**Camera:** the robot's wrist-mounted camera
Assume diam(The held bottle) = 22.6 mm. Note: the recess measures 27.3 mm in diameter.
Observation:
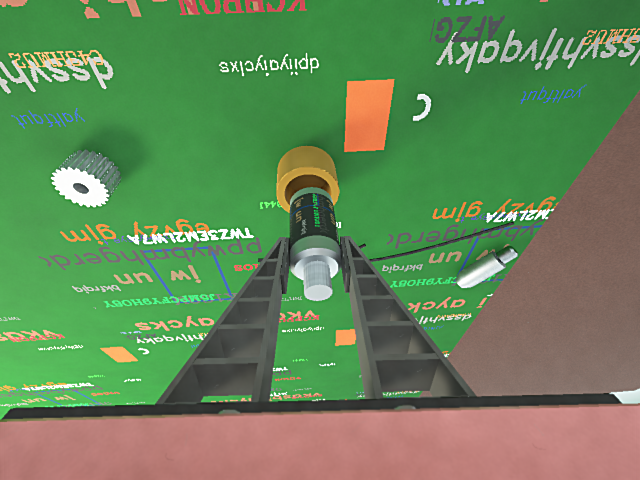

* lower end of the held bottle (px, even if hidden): (311, 202)
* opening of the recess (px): (308, 194)
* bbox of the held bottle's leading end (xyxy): [293, 188, 328, 215]
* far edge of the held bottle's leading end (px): (312, 215)
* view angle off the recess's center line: 37°
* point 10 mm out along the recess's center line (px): (308, 205)
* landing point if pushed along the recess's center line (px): (309, 185)
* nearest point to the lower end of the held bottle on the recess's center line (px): (309, 211)
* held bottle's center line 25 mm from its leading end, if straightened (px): (313, 235)

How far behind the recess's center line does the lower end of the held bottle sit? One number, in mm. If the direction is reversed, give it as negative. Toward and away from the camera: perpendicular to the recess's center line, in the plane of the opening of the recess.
-6
